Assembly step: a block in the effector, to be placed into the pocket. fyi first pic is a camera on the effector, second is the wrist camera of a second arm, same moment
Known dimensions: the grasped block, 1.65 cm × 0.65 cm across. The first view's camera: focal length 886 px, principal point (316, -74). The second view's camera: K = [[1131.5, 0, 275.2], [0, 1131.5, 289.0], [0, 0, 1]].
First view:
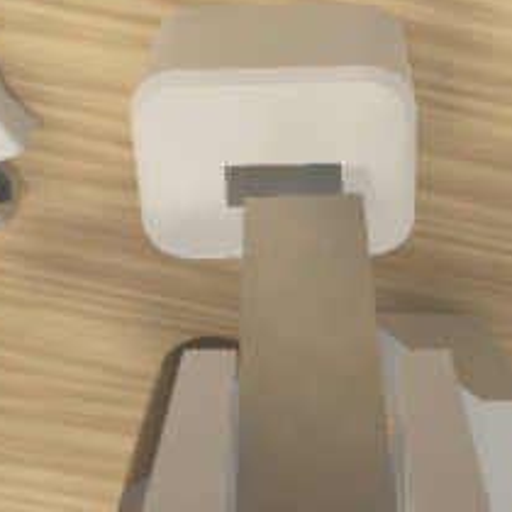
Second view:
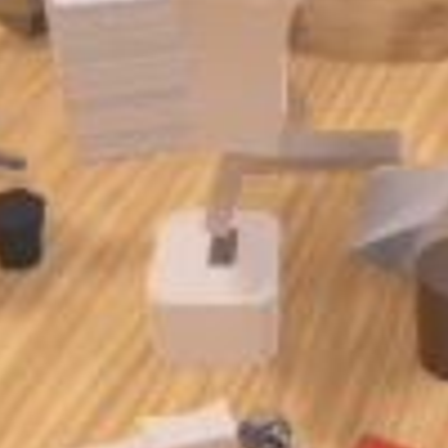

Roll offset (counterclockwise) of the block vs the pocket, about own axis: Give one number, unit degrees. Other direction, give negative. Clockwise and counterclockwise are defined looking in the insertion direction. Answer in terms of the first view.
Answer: -1
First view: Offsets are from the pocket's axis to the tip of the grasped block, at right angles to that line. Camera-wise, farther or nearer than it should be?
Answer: Nearer
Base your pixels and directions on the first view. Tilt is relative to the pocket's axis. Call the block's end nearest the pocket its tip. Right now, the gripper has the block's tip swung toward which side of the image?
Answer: Left
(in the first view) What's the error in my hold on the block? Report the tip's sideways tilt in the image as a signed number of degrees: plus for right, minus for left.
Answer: -3°
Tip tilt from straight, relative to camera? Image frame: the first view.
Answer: 16° toward the camera.
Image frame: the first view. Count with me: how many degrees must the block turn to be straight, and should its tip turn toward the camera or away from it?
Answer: 16 degrees, away from the camera.
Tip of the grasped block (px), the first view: (303, 204)
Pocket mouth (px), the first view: (283, 185)
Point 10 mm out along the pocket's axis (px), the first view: (281, 230)
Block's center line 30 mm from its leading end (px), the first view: (312, 428)
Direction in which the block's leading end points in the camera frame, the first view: [-0.05, -0.59, 0.80]
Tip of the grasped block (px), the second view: (216, 220)
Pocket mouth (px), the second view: (223, 247)
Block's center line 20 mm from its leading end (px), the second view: (234, 156)
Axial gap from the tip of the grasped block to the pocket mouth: 7 mm
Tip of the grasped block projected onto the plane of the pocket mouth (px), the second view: (217, 240)
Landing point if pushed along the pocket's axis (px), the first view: (304, 175)
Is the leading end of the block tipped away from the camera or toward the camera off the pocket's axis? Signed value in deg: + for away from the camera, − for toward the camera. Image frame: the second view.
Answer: -1
